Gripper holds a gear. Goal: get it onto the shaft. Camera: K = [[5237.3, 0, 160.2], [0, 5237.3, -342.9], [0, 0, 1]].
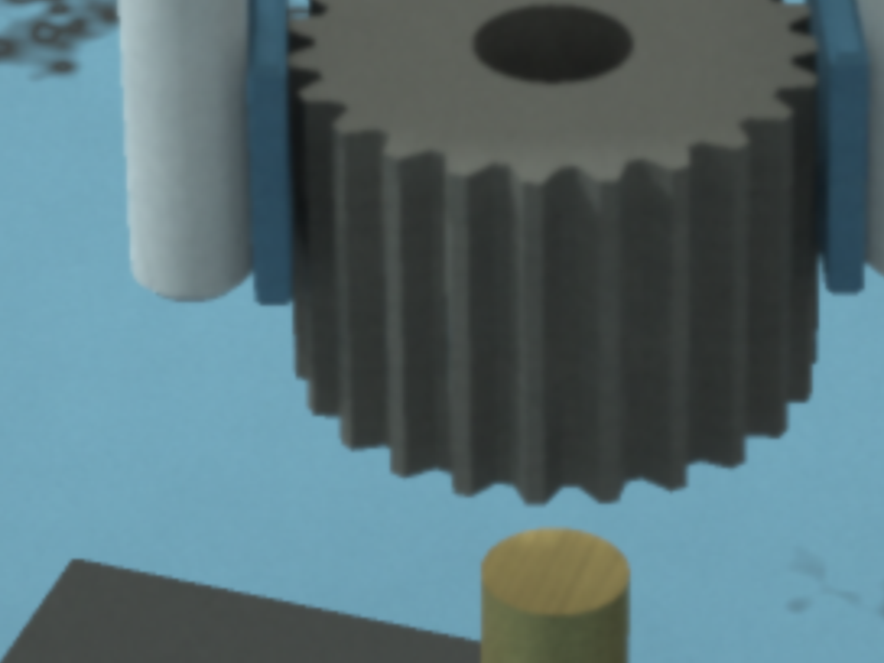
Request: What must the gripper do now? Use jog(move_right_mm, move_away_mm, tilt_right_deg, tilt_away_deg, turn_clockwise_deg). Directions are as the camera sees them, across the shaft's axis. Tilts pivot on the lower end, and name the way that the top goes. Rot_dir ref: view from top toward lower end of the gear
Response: jog(0.0, 0.0, 0, 0, 0)
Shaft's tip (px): (555, 570)
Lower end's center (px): (554, 355)
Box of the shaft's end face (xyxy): [480, 528, 629, 614]
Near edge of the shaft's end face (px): (555, 615)
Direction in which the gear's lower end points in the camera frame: [0.04, 0.90, 0.43]

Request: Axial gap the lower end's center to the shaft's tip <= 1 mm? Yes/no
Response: No
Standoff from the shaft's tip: 15 mm
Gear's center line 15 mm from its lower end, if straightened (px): (554, 133)
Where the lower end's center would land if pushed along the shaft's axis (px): (555, 571)
